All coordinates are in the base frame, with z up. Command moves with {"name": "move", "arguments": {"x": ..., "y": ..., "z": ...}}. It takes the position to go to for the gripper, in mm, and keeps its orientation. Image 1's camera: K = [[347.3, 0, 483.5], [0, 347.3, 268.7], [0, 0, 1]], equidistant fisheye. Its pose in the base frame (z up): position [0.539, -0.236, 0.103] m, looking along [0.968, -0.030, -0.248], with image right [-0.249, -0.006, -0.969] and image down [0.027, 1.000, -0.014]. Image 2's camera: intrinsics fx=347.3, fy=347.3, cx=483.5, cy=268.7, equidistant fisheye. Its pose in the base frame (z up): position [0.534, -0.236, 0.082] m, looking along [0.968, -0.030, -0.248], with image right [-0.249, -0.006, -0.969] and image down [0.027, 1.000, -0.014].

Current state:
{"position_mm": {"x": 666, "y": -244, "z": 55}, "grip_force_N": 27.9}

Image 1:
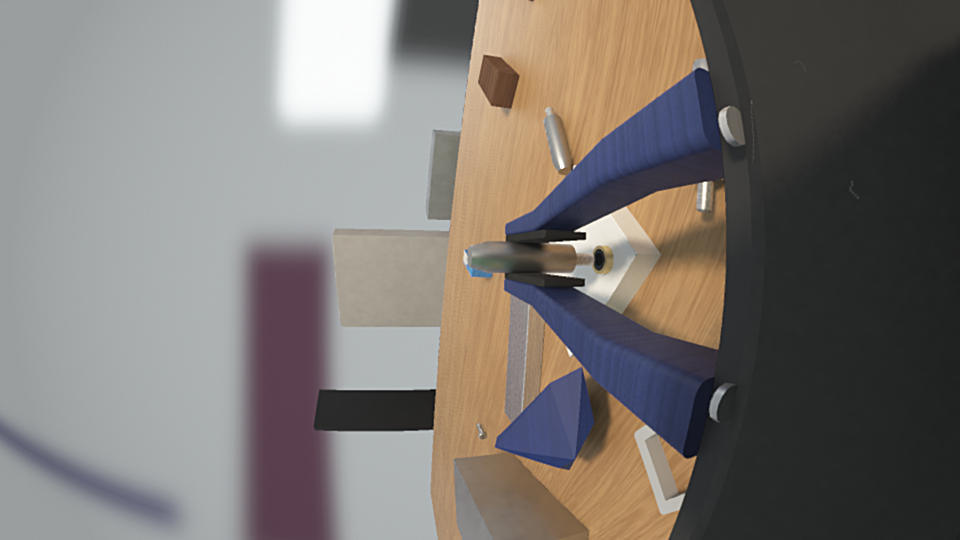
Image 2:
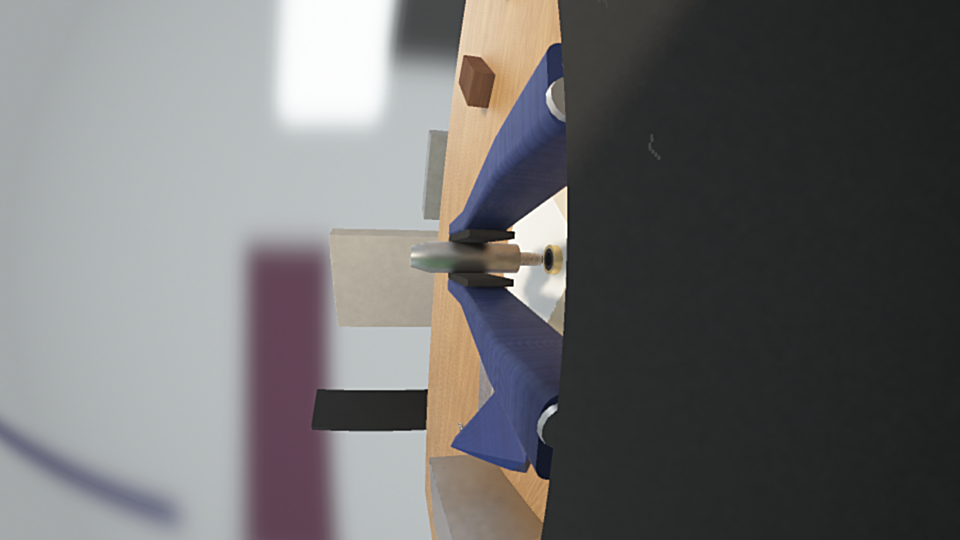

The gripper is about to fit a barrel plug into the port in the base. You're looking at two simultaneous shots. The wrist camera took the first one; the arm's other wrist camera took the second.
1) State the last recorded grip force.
27.9 N
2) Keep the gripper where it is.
{"name": "move", "arguments": {"x": 666, "y": -244, "z": 55}}
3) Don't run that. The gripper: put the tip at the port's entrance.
{"name": "move", "arguments": {"x": 666, "y": -244, "z": 52}}
